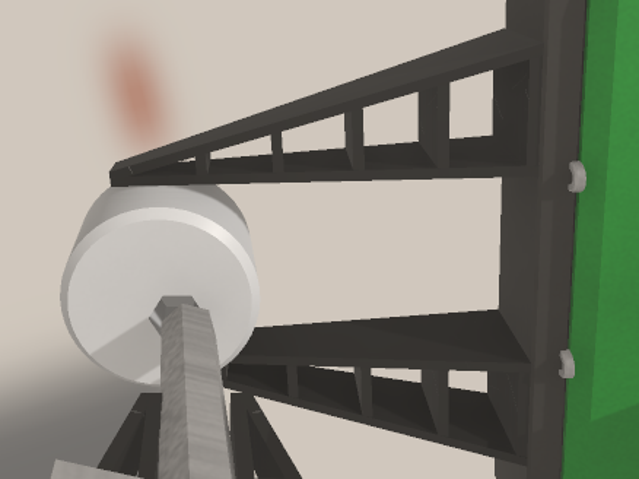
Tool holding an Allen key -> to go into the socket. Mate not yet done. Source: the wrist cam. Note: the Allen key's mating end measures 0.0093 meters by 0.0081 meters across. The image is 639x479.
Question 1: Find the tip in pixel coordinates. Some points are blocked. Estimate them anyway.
(188, 327)
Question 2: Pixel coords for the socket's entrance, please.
(177, 318)
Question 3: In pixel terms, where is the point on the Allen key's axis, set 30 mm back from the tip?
(195, 440)
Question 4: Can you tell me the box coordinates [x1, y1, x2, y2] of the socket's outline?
[150, 295, 204, 340]
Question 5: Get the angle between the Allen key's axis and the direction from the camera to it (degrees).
26.7°
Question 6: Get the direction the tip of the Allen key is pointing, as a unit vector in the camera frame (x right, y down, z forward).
[-0.04, -0.18, 0.98]
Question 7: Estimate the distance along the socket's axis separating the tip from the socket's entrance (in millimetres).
2.7 mm
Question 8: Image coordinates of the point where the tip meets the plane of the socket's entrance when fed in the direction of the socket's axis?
(188, 318)
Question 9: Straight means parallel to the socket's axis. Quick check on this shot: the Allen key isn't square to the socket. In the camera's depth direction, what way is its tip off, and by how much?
Away from the camera, 5.5°
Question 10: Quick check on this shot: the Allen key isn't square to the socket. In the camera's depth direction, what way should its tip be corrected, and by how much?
Toward the camera, 5.5°
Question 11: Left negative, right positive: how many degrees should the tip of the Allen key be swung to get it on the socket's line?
2.2°
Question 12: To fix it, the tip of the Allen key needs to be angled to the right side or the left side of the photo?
It needs to be angled to the right side.
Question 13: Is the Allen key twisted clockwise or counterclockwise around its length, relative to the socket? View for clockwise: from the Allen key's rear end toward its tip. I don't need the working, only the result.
clockwise
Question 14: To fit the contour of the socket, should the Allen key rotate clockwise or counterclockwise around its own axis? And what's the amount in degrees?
counterclockwise, 15.9°
